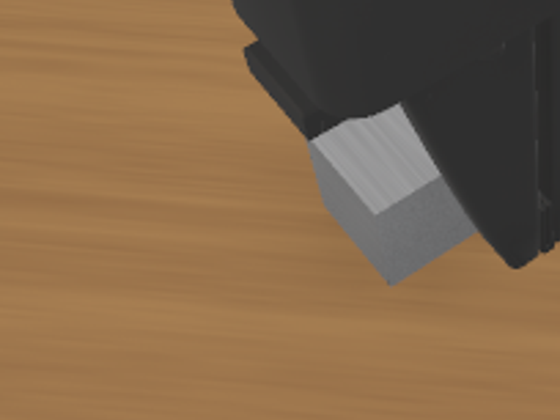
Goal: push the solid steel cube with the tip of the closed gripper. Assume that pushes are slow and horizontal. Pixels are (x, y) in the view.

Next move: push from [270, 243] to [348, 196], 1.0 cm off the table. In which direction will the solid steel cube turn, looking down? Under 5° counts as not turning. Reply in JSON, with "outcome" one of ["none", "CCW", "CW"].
{"outcome": "CW"}
